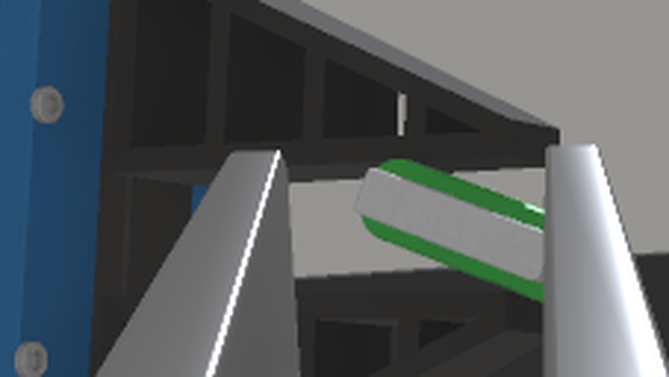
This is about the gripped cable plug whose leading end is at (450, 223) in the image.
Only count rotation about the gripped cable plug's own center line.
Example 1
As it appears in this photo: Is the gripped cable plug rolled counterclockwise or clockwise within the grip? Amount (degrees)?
20° clockwise
